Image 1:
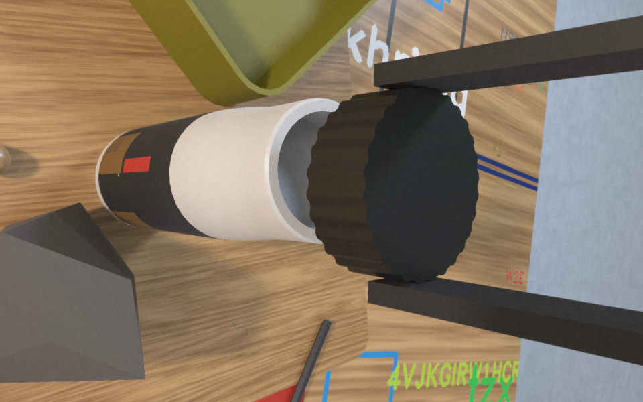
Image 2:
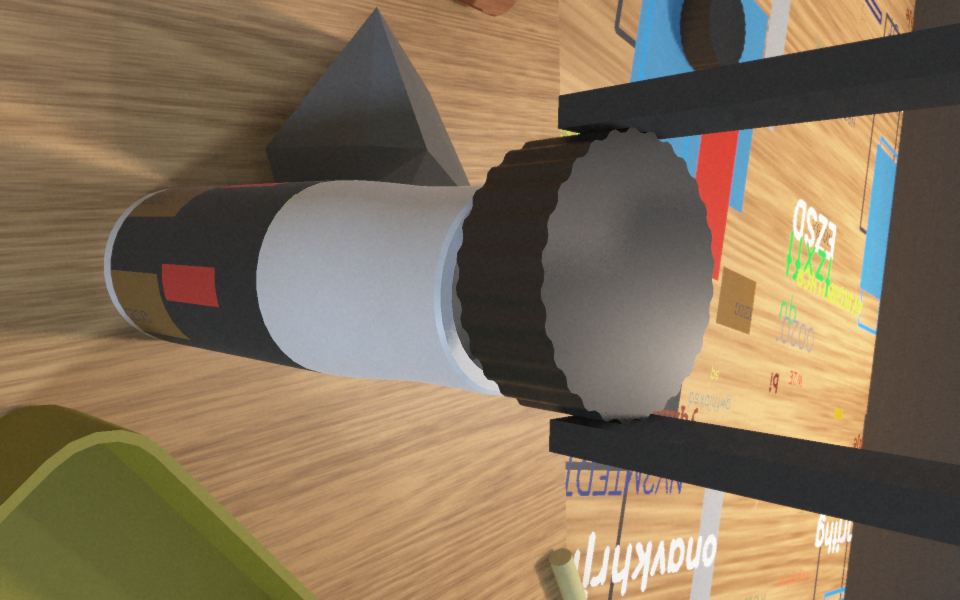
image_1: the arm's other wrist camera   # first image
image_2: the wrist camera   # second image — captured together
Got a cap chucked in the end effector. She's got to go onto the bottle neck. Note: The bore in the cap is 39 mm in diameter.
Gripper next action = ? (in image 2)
Tilt the cap's back end 4 degrees to the far side, pivoting on its leading end. Shift the cap 3.2 mm toward the bottom of the picture and 4.3 mm to the far side. Then push it straight on.
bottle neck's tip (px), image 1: (326,171)
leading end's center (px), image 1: (372,184)
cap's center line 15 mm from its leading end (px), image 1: (423,185)
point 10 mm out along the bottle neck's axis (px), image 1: (353,170)
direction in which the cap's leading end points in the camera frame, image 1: [-0.70, -0.04, 0.71]
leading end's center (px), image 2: (555,274)
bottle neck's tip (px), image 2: (511,290)
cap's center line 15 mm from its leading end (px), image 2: (631,276)
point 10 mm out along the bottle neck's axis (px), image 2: (556,294)
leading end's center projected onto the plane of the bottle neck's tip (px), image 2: (497,271)
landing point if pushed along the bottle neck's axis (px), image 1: (338,184)
